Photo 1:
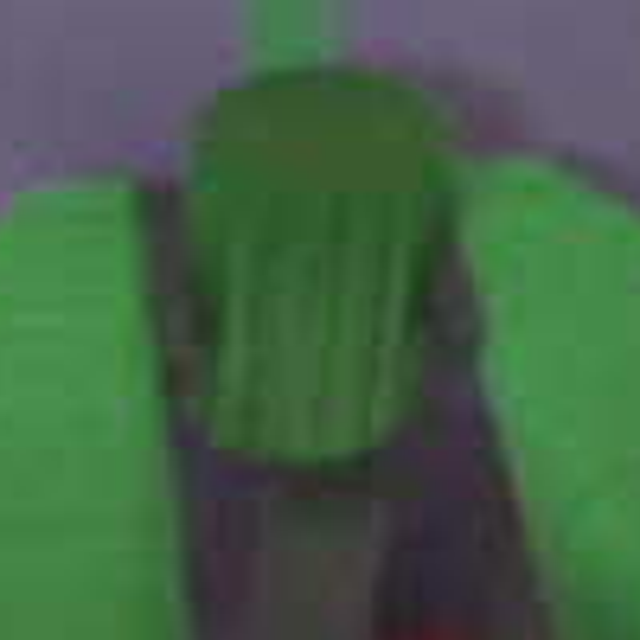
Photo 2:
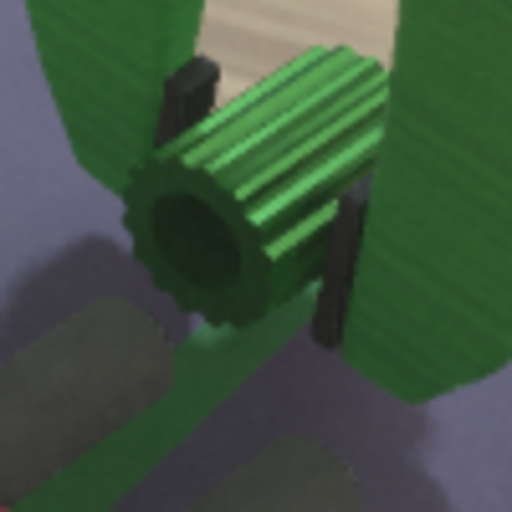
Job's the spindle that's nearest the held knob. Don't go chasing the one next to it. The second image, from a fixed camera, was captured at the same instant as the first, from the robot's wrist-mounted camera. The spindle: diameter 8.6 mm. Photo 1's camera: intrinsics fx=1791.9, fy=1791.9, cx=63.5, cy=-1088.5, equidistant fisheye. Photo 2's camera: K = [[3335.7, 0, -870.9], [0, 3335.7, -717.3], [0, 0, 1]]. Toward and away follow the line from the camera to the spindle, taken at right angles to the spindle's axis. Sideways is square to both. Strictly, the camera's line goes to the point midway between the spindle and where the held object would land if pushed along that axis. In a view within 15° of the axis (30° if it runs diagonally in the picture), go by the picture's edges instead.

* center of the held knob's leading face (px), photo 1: (294, 389)
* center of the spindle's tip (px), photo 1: (328, 476)
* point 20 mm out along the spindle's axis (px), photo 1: (351, 272)
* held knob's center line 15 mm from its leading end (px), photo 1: (310, 221)
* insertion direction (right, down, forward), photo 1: [-0.01, 1.00, -0.07]
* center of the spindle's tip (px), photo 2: (140, 339)
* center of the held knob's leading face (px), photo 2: (195, 242)
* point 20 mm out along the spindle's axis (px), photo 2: (294, 229)
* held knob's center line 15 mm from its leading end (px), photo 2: (307, 164)
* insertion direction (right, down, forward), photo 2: [-0.80, 0.29, -0.53]
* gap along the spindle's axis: 0.0108 m
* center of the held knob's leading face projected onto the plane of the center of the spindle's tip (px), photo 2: (110, 301)
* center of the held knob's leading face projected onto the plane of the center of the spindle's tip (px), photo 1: (283, 494)
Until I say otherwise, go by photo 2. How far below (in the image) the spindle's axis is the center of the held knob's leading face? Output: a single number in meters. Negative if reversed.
-0.0035
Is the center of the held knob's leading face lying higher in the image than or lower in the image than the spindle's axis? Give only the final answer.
higher
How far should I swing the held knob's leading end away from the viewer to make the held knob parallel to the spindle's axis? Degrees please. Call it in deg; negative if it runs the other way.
0
